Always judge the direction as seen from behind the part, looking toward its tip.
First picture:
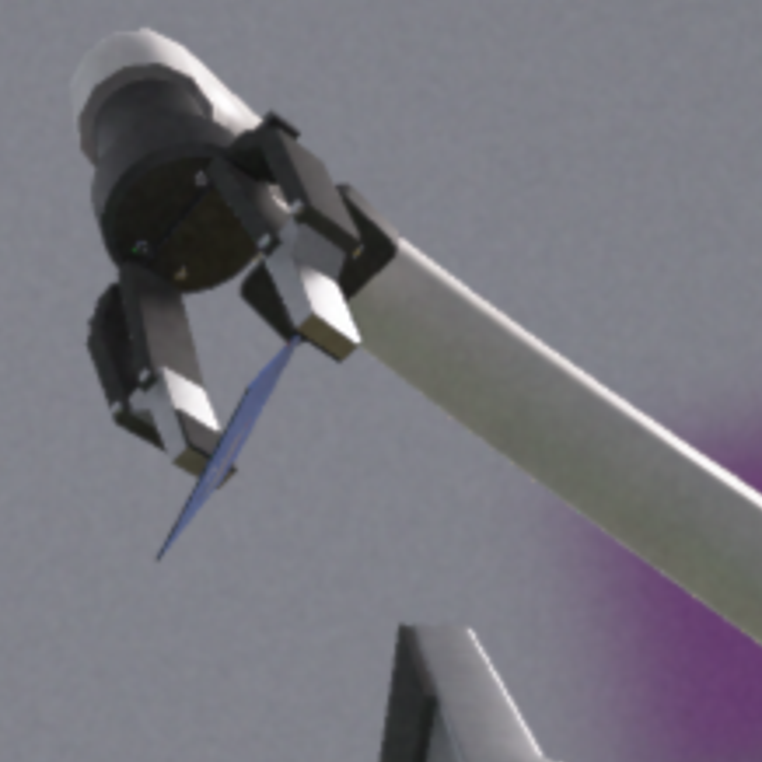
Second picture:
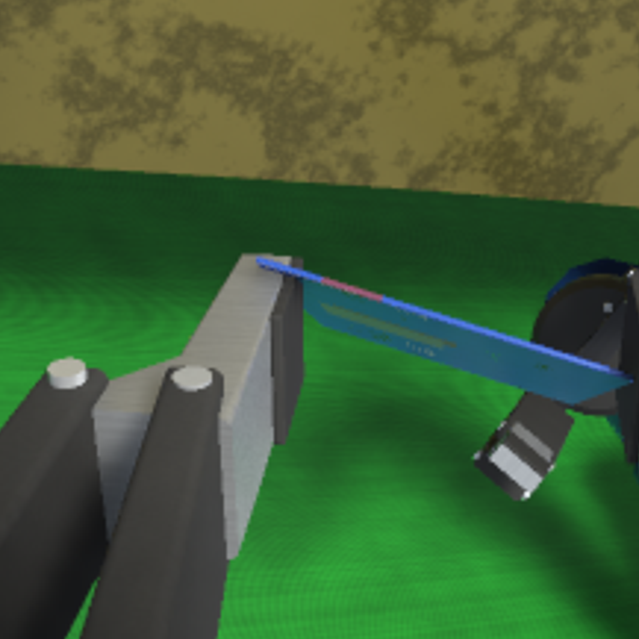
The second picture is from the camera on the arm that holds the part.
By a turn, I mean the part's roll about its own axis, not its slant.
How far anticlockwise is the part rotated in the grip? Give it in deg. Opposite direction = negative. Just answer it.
-14
